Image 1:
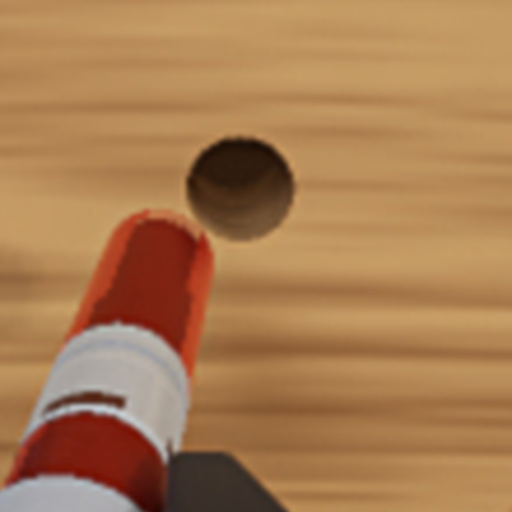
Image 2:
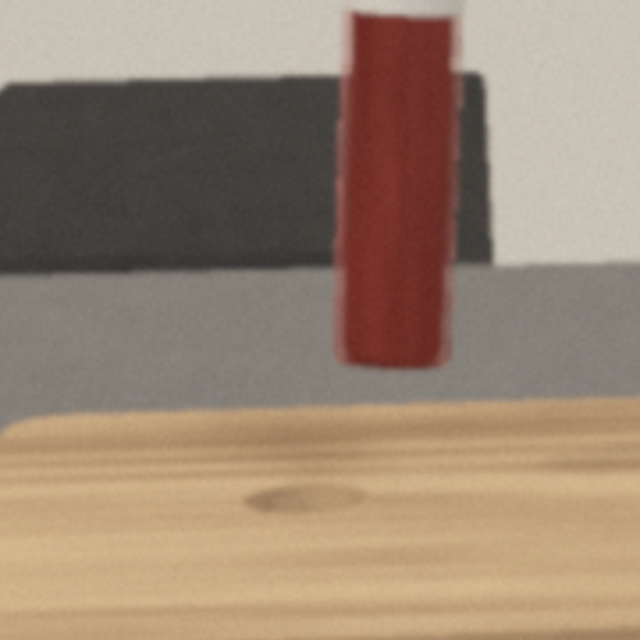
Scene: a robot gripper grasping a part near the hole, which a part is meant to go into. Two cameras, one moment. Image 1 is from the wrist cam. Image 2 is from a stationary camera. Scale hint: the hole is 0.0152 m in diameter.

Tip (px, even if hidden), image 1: (159, 259)
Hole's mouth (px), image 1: (240, 189)
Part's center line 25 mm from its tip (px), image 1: (138, 327)
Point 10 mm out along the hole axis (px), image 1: (242, 204)
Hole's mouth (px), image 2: (305, 498)
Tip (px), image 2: (391, 362)
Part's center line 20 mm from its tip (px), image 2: (397, 200)
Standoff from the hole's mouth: 0.0154 m
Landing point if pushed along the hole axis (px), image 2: (398, 483)
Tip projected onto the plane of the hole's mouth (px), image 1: (161, 232)
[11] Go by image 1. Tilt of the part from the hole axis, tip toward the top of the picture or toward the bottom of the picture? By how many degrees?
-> 4° up
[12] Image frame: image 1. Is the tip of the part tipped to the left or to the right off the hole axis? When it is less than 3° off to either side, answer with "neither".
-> Right
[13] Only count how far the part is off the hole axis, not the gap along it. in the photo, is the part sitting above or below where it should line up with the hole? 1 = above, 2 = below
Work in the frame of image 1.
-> 2
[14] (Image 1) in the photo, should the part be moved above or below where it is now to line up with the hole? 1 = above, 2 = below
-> 1
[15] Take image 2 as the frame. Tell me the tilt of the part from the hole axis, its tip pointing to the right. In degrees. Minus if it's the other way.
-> -5
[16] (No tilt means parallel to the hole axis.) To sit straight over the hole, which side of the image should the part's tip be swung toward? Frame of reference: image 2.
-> Right
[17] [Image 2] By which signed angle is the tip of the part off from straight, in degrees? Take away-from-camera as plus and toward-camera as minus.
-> -4°
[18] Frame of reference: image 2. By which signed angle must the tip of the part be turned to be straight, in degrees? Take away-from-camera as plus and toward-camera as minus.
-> +4°
